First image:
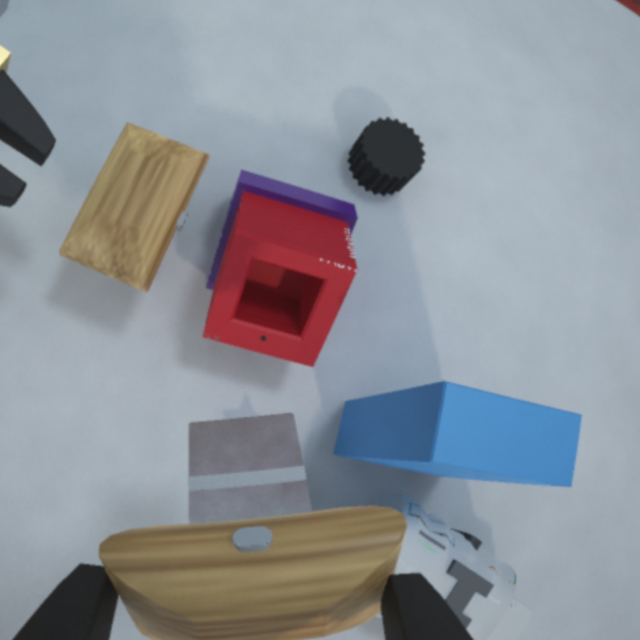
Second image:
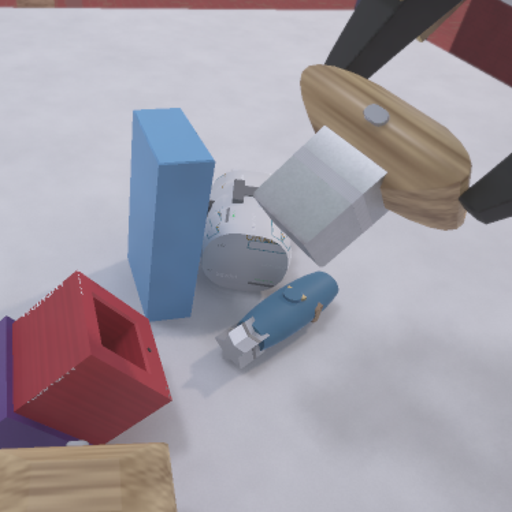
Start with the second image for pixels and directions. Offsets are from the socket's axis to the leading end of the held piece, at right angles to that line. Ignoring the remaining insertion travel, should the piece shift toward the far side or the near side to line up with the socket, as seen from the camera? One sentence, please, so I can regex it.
It should shift toward the far side.
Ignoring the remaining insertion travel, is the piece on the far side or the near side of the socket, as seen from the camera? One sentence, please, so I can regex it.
It is on the near side.
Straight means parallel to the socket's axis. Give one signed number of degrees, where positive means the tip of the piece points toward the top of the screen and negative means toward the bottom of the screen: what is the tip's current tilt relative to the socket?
-6.2
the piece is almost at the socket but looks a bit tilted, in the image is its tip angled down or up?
its tip is angled down.
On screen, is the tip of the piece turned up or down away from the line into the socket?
down
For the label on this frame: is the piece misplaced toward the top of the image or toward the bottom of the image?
Bottom
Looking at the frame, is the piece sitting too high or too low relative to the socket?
Too low
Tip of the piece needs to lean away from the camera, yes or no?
Yes
